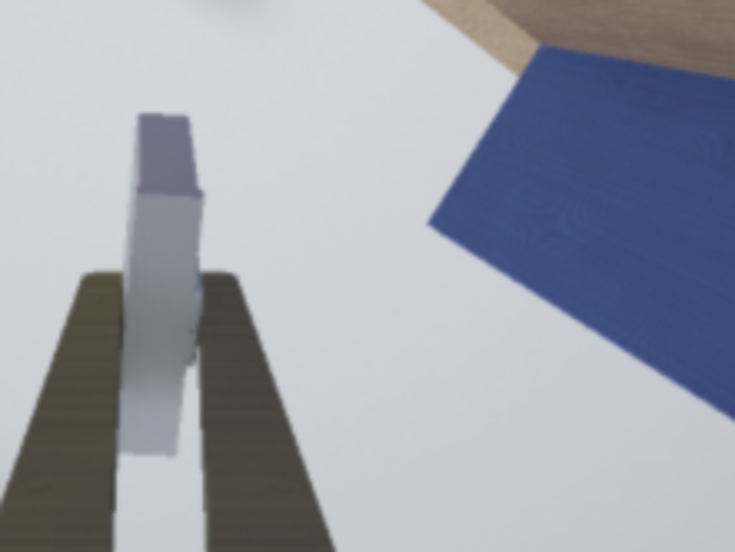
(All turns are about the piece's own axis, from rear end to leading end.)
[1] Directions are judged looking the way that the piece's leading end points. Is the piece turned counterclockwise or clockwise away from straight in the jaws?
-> clockwise
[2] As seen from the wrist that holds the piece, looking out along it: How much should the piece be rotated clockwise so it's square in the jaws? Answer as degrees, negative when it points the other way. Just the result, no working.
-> -5
